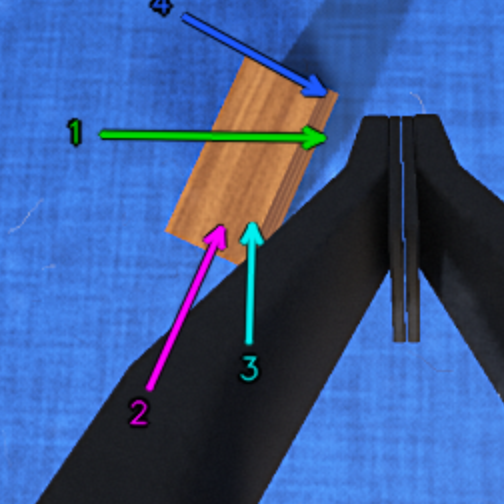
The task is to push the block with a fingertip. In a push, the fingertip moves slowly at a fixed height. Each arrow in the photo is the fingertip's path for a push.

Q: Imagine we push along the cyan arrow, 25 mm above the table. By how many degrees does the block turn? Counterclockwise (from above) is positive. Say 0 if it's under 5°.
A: 0
